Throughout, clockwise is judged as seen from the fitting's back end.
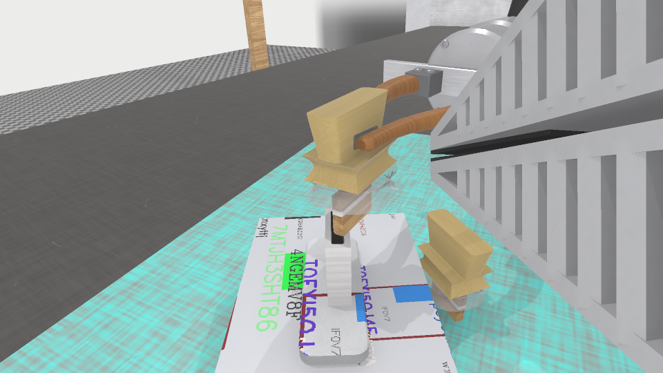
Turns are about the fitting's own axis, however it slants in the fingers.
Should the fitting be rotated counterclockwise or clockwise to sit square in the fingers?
Clockwise

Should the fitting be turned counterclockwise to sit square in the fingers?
No
